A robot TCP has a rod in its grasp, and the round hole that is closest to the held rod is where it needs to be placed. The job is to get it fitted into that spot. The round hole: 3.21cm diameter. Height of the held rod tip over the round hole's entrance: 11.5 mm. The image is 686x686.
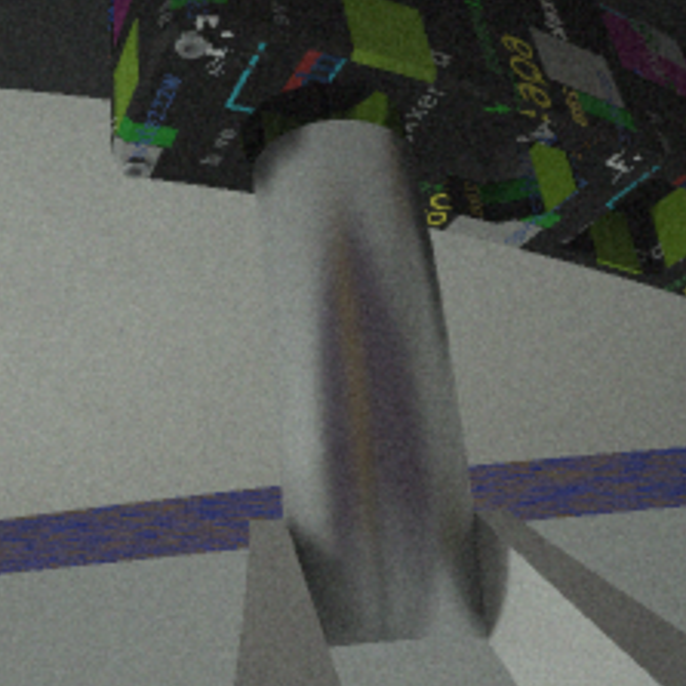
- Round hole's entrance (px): (323, 136)
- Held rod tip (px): (334, 171)
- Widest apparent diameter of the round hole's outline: 167 px
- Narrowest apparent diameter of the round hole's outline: 100 px
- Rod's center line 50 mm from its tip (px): (368, 426)
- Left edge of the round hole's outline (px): (241, 149)
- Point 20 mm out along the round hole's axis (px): (337, 220)
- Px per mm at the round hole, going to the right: 5.2
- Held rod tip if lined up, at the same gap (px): (331, 183)
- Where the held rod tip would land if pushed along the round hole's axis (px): (326, 123)
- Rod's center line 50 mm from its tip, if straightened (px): (371, 425)

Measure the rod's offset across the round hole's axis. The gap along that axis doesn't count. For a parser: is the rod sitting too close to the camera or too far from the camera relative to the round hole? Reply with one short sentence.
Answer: It is too close to the camera.

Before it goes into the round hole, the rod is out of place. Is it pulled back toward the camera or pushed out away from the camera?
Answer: Pulled back
